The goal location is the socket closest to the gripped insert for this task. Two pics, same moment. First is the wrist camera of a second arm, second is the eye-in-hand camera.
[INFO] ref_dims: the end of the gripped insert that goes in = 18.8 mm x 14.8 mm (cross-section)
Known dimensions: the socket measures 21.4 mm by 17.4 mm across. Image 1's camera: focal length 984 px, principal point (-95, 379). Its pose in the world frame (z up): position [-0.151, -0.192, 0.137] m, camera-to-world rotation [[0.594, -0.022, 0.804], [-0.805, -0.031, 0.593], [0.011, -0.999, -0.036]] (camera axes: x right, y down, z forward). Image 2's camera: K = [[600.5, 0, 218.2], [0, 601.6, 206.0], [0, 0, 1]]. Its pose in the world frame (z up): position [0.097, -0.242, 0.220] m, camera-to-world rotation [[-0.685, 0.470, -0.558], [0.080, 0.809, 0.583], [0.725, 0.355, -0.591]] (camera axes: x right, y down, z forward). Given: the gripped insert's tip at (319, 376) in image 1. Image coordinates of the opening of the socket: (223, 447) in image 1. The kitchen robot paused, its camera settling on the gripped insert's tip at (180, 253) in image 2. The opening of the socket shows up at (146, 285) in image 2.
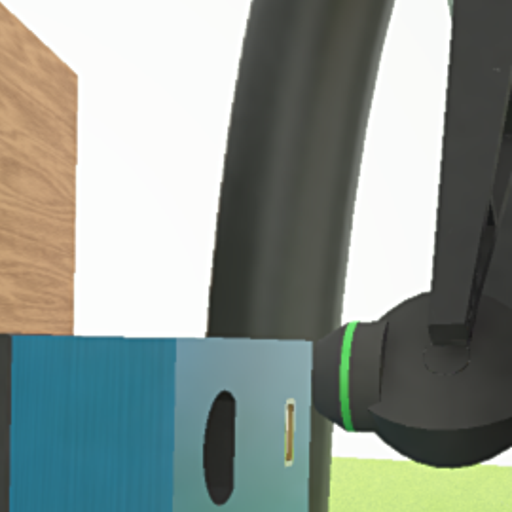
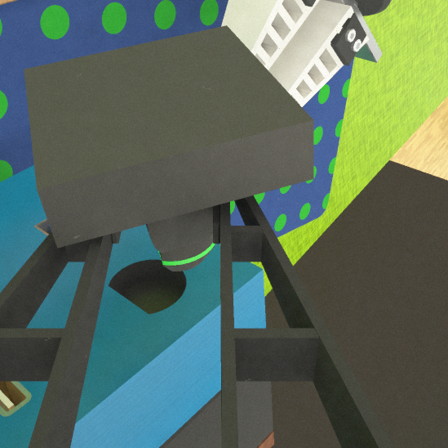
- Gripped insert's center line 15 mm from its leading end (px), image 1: (416, 378)
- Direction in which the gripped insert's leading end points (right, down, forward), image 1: [-0.83, -0.02, 0.56]
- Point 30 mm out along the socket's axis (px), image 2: (128, 193)
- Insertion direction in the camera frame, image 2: [0.08, 0.81, 0.58]
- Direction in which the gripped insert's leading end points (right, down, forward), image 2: [0.10, 0.79, 0.61]
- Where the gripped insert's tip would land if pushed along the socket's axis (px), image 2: (188, 304)
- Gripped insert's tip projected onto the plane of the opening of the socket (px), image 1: (220, 373)

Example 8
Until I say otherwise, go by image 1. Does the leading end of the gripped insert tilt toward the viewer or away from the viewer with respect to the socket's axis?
Toward

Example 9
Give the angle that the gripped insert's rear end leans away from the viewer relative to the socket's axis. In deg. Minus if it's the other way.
2

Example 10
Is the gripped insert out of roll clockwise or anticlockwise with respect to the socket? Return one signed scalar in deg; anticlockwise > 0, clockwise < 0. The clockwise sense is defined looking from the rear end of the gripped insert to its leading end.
-30

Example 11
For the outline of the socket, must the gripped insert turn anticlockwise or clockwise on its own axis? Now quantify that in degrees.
Anticlockwise, 30°

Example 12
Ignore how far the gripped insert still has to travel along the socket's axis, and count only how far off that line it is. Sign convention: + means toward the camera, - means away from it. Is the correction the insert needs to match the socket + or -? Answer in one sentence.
The correction is -.

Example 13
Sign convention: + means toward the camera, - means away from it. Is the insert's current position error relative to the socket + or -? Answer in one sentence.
The error is +.
